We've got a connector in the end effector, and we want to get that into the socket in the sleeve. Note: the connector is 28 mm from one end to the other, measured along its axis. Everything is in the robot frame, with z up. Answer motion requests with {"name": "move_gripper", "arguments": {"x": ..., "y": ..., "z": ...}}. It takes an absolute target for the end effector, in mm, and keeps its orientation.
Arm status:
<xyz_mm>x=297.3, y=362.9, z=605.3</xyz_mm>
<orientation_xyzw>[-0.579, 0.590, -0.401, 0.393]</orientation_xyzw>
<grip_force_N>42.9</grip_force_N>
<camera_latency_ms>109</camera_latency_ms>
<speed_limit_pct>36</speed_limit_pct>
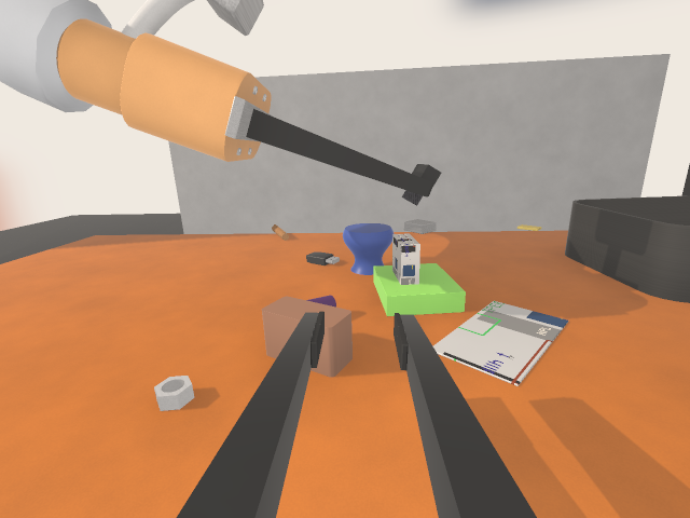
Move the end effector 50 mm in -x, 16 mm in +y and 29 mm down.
{"name": "move_gripper", "arguments": {"x": 247.3, "y": 378.9, "z": 576.3}}
